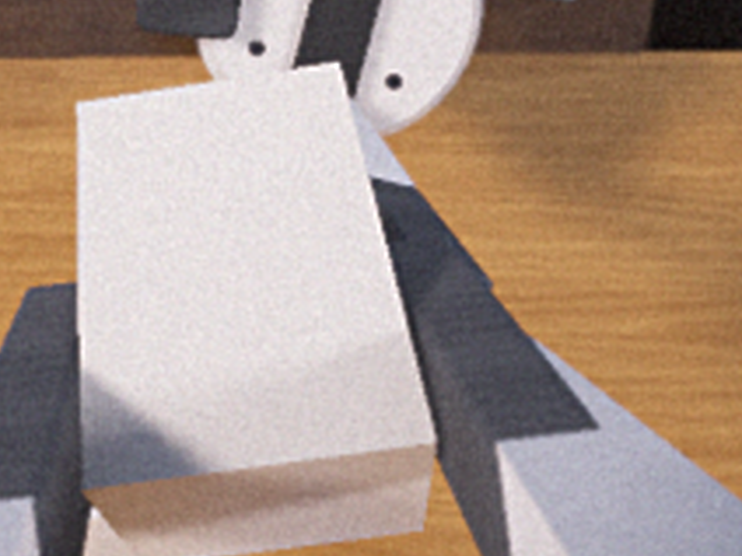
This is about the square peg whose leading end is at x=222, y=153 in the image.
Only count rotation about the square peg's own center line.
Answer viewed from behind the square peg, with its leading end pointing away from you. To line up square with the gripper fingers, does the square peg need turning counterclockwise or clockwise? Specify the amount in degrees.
clockwise, 3°
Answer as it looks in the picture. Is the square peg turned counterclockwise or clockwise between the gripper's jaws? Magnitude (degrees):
counterclockwise, 3°
